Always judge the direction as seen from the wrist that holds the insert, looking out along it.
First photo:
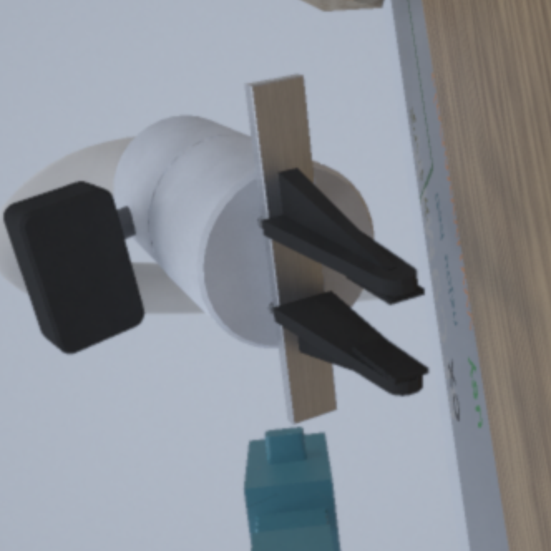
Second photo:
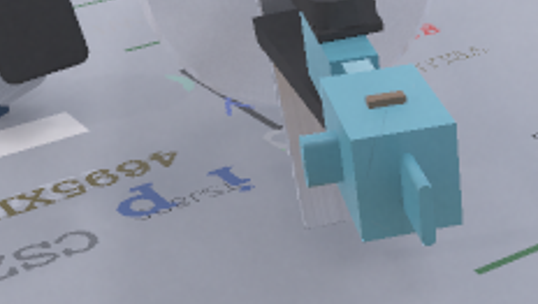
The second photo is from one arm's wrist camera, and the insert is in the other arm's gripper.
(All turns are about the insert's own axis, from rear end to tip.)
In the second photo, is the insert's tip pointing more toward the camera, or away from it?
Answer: toward
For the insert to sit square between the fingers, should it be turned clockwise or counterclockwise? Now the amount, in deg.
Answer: 3.1 degrees clockwise
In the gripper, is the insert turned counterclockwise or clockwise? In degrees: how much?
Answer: 3.1 degrees counterclockwise
